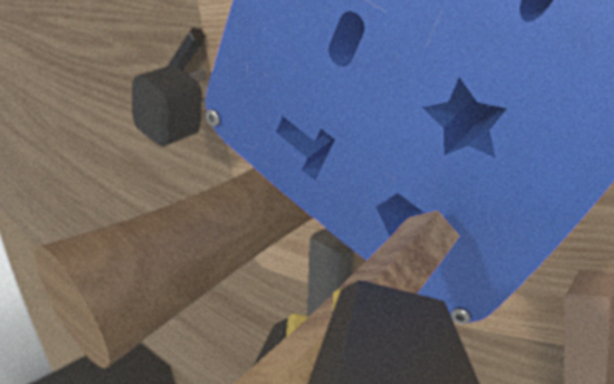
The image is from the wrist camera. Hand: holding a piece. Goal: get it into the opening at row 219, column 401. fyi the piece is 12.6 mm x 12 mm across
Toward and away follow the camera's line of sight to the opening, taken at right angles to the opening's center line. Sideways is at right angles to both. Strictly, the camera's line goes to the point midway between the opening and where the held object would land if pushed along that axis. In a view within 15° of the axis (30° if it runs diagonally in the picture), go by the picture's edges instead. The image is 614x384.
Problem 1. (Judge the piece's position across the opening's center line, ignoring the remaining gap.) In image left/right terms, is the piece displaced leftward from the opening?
No
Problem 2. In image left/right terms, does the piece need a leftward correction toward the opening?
Yes
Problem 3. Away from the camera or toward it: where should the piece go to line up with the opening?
Away from it
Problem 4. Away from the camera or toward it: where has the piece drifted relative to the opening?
Toward it
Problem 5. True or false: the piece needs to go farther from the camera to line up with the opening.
True
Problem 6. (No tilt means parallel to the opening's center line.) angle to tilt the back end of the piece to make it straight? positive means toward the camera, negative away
-8°
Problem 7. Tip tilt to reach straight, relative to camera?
8° toward the camera.
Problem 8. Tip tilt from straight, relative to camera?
8° away from the camera.
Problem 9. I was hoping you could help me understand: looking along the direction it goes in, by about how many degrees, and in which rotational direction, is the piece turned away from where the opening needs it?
16° clockwise
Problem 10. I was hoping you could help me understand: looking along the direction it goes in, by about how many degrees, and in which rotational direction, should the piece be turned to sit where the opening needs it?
16° counterclockwise
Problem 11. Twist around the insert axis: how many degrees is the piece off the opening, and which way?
16°, clockwise
